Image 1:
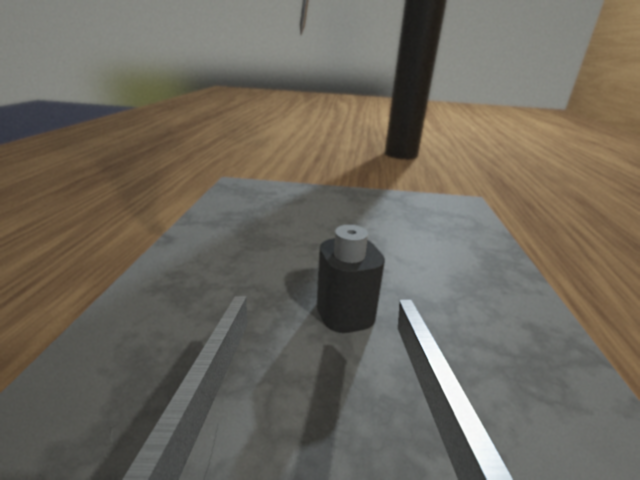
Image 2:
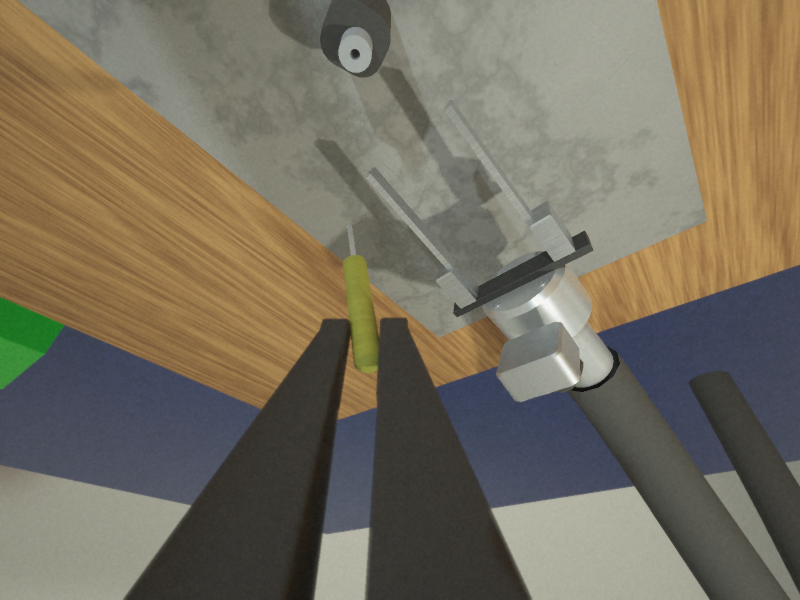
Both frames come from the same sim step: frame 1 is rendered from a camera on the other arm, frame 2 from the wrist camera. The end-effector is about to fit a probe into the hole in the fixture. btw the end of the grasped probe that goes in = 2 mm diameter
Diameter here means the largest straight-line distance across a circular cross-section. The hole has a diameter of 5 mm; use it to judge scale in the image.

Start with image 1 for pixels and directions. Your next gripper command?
Swing the probe's rear end 8 degrees left and 5 degrees away from the camera, pivoting on its tip. Shift the probe 24.9 mm right and 27.6 mm away from the camera. Then slide it straight in.
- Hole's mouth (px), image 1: (351, 232)
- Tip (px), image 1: (300, 36)
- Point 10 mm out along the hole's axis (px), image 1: (353, 214)
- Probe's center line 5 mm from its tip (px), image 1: (303, 18)
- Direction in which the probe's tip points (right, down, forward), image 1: [-0.18, 0.81, 0.55]
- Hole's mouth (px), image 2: (355, 54)
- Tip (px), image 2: (348, 222)
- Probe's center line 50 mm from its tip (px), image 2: (361, 310)
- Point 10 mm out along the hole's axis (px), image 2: (353, 61)
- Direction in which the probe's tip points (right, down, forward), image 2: [-0.16, -0.73, 0.66]
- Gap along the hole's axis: 85.0 mm
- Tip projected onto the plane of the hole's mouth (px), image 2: (359, 128)
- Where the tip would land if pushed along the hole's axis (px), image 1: (297, 257)
